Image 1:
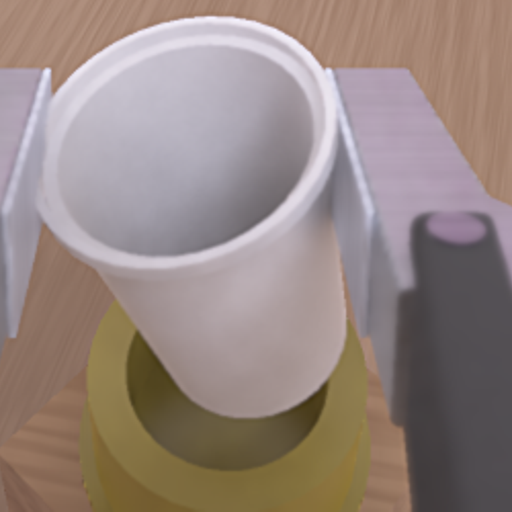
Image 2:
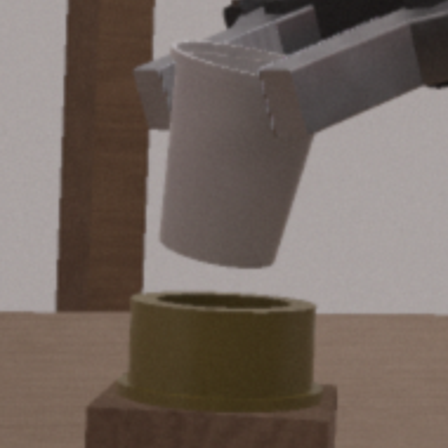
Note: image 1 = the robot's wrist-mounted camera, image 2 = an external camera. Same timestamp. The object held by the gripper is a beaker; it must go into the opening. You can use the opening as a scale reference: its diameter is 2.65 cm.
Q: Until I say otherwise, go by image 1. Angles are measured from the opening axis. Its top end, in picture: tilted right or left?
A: left
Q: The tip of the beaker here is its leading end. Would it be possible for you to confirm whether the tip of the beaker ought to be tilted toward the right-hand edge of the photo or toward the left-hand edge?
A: It ought to be tilted toward the left-hand edge.
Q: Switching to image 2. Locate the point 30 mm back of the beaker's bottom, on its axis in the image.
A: (247, 102)
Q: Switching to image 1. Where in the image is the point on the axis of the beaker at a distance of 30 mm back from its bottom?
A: (197, 178)
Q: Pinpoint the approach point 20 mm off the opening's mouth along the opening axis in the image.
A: (230, 278)
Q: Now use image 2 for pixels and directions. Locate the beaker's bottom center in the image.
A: (216, 249)
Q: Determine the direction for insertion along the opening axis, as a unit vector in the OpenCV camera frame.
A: [-0.04, 1.00, 0.06]
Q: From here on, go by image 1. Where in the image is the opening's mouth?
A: (227, 368)
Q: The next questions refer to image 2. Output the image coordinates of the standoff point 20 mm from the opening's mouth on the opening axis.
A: (228, 199)
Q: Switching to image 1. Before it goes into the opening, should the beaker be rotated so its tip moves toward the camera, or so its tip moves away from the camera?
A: It should be rotated so its tip moves toward the camera.
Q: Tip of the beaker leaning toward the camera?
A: No
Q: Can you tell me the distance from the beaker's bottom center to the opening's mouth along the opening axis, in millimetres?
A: 9.9 mm
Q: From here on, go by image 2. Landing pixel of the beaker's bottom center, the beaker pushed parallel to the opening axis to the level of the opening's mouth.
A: (214, 299)
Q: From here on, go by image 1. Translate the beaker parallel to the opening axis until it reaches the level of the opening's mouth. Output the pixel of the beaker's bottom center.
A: (250, 369)
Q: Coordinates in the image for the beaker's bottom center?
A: (253, 326)
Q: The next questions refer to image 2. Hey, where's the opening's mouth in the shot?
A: (223, 301)
